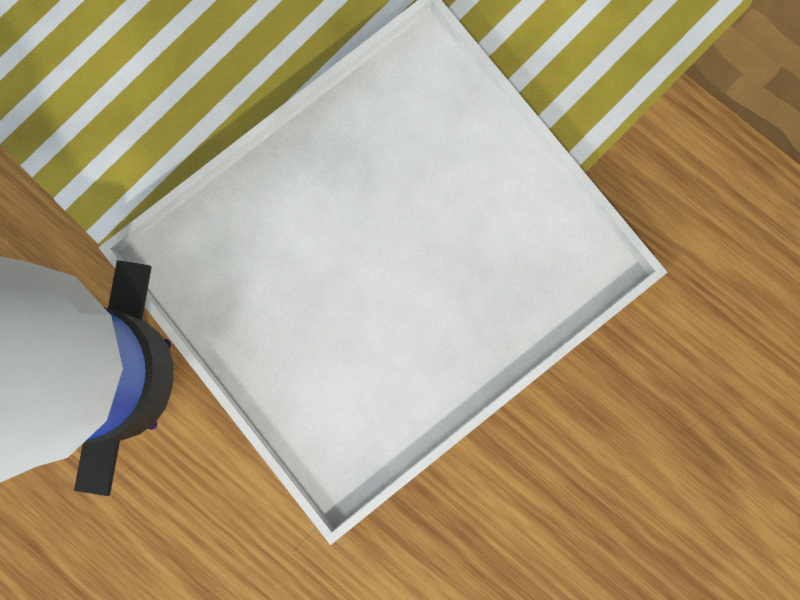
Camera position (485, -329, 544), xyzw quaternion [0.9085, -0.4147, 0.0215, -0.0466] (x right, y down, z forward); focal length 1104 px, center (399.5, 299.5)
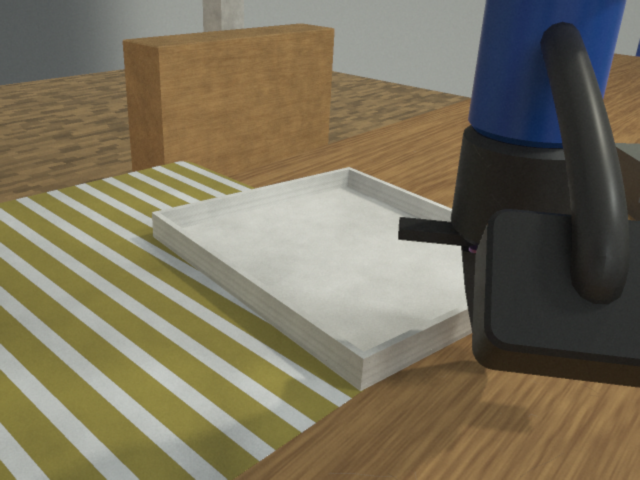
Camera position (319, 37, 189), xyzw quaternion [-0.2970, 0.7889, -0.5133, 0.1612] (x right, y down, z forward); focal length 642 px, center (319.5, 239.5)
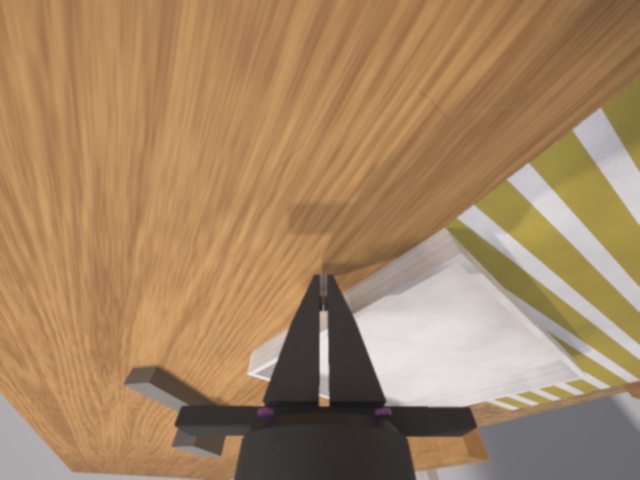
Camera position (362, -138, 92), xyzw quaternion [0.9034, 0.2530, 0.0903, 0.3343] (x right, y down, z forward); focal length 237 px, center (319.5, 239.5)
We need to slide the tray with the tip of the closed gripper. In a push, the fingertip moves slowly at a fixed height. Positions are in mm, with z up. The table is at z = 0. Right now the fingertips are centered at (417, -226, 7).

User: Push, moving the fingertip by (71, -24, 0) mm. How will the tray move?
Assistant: It slides along with almost no turn.

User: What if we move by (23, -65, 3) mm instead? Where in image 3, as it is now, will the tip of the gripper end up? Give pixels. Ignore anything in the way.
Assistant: (303, 344)
